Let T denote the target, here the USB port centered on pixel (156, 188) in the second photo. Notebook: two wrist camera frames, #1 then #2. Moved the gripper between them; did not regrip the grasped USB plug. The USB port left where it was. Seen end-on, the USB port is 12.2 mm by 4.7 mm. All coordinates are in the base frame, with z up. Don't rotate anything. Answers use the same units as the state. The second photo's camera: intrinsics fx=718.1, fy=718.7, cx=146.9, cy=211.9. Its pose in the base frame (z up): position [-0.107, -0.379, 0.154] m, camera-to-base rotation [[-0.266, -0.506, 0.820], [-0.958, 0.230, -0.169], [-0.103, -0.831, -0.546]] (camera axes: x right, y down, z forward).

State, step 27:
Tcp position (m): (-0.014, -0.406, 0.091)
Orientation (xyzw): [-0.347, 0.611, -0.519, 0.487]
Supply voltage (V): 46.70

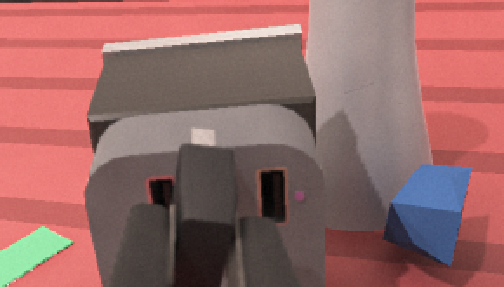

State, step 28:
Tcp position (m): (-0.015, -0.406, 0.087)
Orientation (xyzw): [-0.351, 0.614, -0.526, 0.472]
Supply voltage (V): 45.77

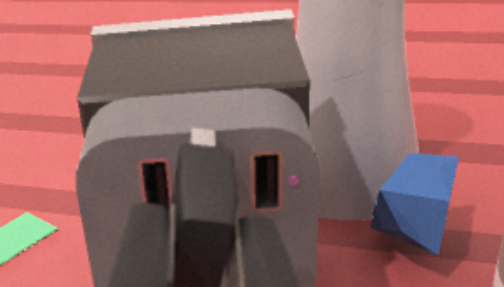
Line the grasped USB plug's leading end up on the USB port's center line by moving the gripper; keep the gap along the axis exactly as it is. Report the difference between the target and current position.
(0.003, 0.008, -0.007)

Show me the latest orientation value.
[-0.351, 0.614, -0.526, 0.472]
